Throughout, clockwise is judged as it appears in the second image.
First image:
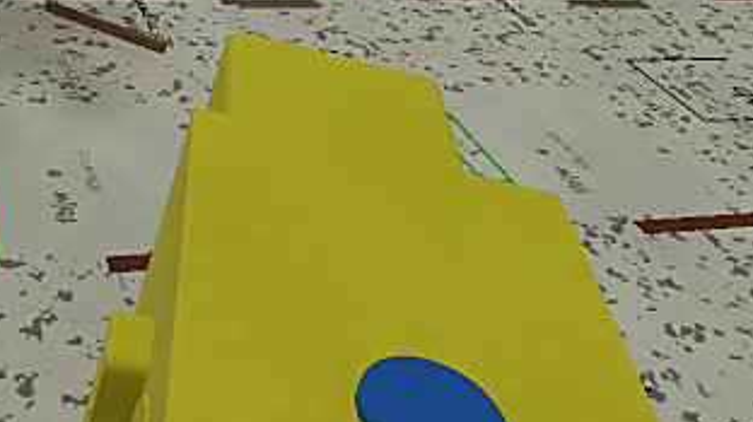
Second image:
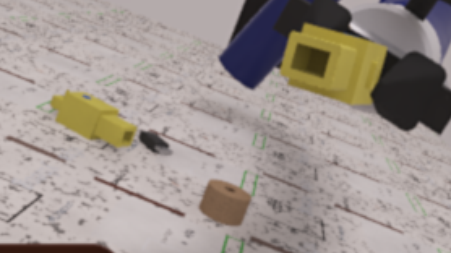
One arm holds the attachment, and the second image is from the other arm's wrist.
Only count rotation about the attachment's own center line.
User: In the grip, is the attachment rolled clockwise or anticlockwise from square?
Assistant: Anticlockwise
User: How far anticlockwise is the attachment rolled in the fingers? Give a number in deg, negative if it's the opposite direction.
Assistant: 16
